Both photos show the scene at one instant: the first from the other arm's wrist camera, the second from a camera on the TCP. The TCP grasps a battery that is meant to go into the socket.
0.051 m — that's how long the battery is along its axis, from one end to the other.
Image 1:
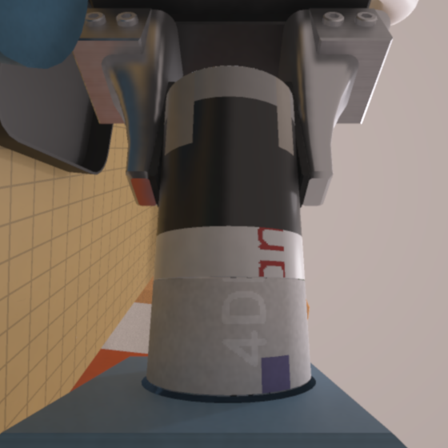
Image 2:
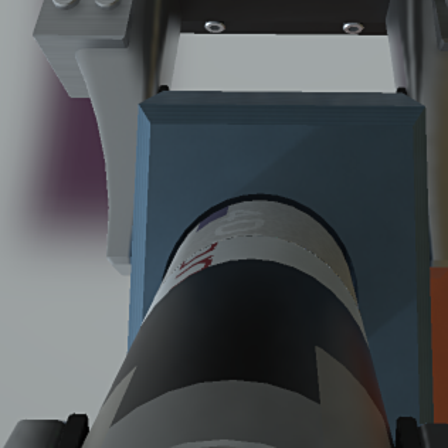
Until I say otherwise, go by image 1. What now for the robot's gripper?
It's lined up and straight, so push it straight in.

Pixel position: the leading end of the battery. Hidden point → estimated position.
[228, 375]

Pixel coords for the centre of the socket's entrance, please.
[228, 377]

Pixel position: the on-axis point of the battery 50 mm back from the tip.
[229, 104]

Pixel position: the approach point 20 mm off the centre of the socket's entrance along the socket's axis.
[229, 251]

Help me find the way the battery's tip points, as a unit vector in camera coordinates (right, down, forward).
[0.00, 0.95, -0.32]

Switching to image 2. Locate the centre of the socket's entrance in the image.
[259, 298]

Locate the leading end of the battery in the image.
[259, 299]

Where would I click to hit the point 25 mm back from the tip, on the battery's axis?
[247, 416]

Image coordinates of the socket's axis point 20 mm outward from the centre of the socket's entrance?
[250, 383]

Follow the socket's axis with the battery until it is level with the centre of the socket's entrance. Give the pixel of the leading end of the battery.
[259, 298]

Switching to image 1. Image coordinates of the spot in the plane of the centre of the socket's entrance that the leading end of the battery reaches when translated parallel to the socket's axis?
[228, 377]
